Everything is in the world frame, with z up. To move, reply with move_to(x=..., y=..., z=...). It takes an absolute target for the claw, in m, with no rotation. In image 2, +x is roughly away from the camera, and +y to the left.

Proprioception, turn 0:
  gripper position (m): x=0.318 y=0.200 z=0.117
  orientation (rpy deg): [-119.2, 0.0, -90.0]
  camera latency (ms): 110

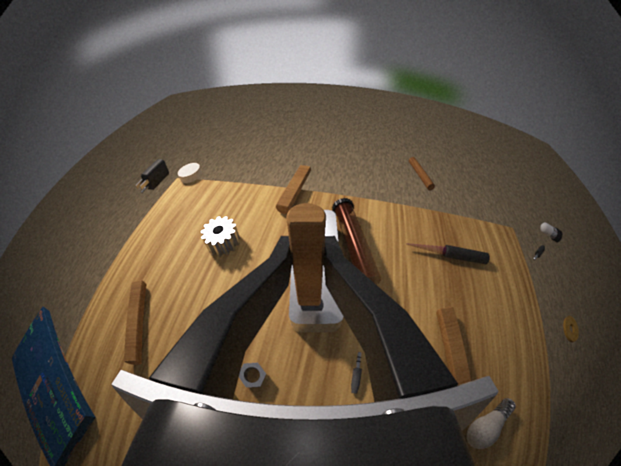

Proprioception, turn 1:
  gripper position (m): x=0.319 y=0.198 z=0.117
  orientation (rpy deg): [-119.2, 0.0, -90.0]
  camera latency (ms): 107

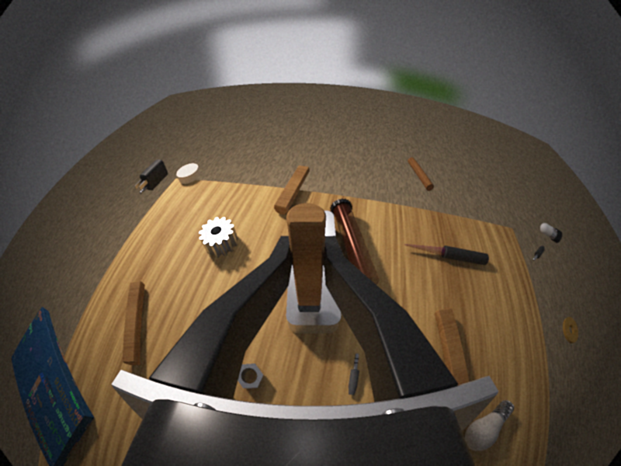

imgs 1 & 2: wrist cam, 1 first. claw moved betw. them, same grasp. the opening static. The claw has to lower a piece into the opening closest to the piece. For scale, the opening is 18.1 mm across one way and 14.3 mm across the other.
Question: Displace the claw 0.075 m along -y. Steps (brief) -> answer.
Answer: Now at x=0.319 y=0.198 z=0.117
Move by x=0.000 y=-0.075 z=0.000
x: 0.319 + 0.000 = 0.319
y: 0.198 - 0.075 = 0.123
z: 0.117 + 0.000 = 0.117
Final answer: move_to(x=0.319, y=0.123, z=0.117)
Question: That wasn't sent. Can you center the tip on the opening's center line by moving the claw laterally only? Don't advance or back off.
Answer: move_to(x=0.319, y=0.198, z=0.117)
